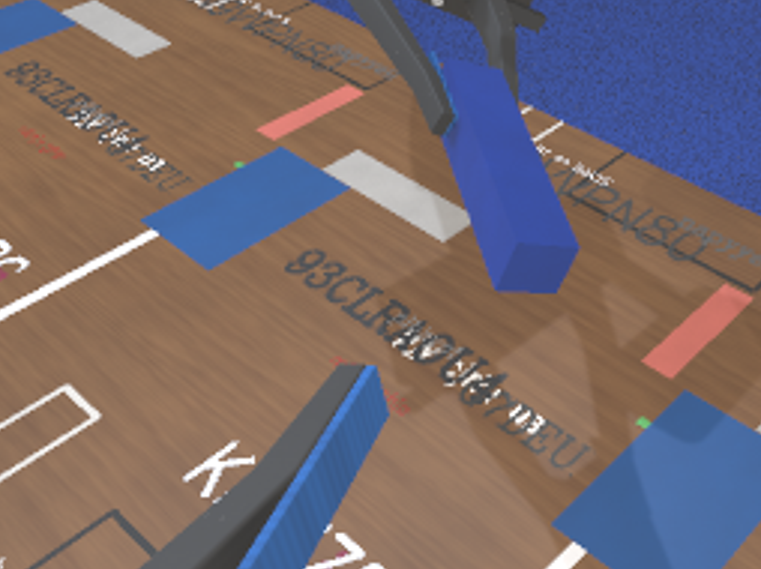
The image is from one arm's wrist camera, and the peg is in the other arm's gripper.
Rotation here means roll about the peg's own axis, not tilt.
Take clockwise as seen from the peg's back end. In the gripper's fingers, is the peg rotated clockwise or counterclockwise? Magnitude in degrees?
clockwise, 10°
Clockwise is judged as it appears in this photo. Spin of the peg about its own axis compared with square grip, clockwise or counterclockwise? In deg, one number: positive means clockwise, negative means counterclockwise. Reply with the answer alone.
-10
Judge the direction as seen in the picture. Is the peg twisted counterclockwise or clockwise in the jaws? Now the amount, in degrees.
counterclockwise, 10°
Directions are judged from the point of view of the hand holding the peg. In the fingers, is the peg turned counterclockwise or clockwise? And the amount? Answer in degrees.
clockwise, 10°
